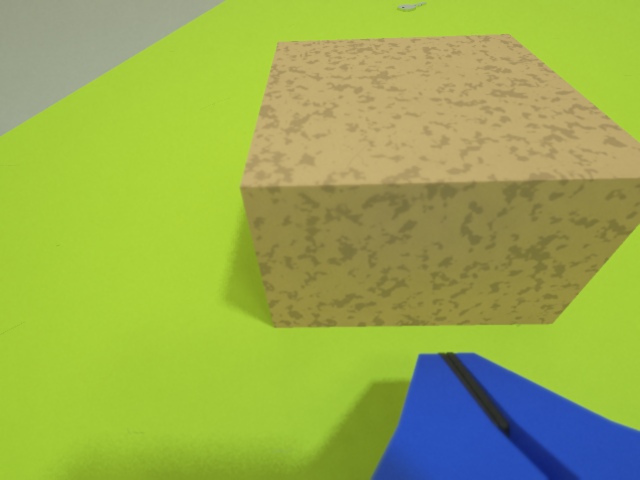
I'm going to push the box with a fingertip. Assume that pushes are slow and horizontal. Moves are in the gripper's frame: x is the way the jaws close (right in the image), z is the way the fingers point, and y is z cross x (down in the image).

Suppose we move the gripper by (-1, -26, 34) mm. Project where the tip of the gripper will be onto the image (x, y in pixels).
(410, 244)

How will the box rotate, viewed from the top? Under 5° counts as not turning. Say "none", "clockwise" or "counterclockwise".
none

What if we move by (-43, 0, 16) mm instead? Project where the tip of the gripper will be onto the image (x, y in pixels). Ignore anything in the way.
(290, 339)

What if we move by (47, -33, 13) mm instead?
(596, 228)
